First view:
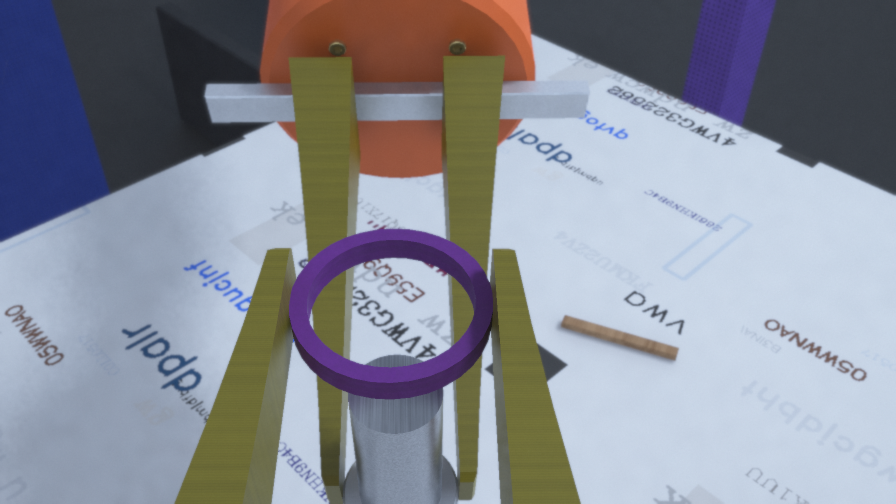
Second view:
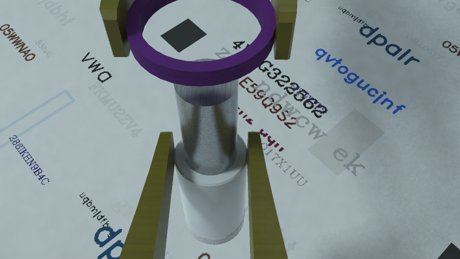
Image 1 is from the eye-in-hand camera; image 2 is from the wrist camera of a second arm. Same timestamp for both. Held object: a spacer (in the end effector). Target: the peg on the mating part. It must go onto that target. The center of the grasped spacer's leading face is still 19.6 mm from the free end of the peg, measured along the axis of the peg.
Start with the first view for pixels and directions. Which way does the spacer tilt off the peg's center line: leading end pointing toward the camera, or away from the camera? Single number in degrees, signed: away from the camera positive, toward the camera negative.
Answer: 0
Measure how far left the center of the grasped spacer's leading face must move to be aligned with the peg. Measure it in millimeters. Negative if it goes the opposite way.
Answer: 0
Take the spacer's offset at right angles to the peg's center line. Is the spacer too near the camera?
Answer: No
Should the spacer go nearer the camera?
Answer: Yes
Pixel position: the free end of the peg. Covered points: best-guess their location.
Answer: [395, 392]
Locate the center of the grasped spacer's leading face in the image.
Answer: [392, 317]
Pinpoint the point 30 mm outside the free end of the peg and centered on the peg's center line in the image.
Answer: [390, 287]
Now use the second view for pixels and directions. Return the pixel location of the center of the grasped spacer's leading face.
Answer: [202, 33]
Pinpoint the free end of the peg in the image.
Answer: [206, 81]
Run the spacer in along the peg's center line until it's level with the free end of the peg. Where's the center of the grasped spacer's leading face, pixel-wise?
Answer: [205, 87]
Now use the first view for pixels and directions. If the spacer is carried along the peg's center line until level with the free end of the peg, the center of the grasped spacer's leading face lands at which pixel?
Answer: [395, 382]
